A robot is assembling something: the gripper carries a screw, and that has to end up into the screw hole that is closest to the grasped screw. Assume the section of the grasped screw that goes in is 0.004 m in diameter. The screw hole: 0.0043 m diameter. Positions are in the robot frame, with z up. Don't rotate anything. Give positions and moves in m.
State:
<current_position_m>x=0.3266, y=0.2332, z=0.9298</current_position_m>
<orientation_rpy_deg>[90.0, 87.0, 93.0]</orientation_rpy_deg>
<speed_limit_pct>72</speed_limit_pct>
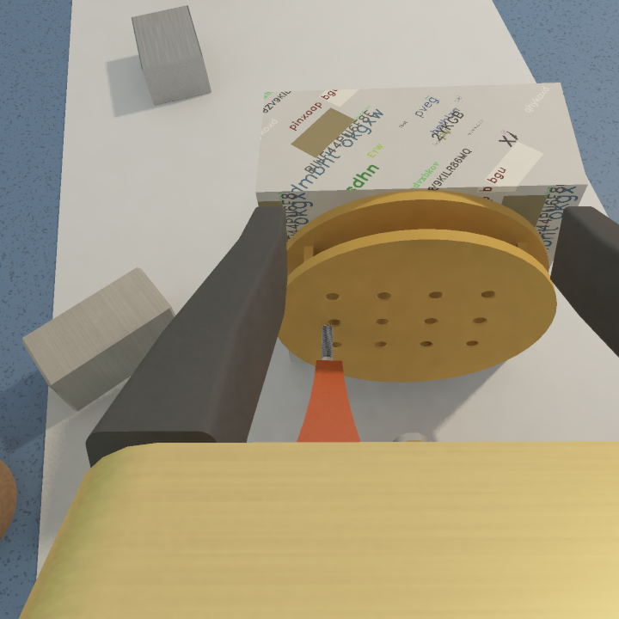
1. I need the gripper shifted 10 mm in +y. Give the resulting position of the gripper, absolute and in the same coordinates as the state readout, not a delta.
x=0.3266, y=0.2432, z=0.9298
